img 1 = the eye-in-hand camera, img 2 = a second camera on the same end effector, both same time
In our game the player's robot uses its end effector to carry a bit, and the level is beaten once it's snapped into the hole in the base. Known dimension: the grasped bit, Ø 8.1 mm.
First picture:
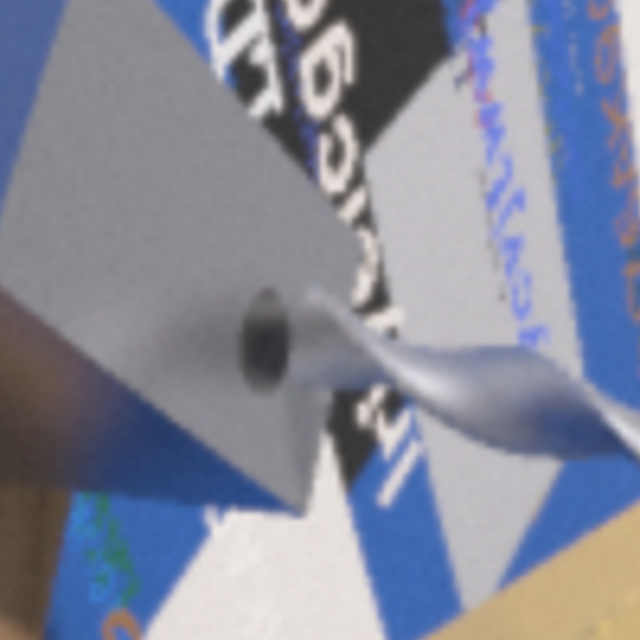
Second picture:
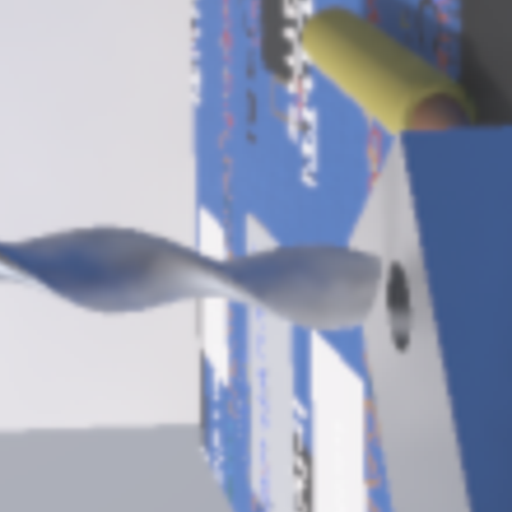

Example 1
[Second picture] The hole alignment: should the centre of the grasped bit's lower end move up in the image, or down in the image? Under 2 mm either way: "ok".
ok
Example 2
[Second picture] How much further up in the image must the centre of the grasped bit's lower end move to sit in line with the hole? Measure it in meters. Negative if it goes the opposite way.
-0.0016
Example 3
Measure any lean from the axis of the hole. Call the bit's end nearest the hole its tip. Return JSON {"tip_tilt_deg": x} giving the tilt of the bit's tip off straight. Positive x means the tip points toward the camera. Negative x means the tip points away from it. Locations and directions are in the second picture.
{"tip_tilt_deg": -9}
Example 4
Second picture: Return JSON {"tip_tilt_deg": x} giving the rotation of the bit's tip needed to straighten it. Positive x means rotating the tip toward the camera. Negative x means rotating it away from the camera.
{"tip_tilt_deg": 9}
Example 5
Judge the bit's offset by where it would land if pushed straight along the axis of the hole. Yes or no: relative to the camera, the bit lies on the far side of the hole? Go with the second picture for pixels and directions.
Yes
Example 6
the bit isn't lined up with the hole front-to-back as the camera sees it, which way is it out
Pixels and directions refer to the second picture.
back, away from the camera
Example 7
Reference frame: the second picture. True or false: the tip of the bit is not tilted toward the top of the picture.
True
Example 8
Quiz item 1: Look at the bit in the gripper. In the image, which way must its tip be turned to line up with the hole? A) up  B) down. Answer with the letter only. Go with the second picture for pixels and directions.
A
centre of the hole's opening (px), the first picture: (265,343)
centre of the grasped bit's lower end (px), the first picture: (305,335)
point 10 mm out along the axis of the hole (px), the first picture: (377,352)
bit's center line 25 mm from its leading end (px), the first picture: (585,421)
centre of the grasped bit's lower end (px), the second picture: (368,291)
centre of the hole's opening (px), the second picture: (398,306)
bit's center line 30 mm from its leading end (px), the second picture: (56,265)
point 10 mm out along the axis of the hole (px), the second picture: (290,311)
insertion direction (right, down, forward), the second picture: [1.00, -0.04, -0.04]
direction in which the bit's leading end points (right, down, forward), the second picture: [0.99, 0.09, 0.11]
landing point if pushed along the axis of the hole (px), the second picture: (390,290)
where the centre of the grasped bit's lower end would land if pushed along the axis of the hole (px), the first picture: (283,333)
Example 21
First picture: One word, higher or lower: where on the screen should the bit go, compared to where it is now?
lower
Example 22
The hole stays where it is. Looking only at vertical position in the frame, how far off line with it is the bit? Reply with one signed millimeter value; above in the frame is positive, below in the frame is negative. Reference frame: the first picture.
+0.9 mm
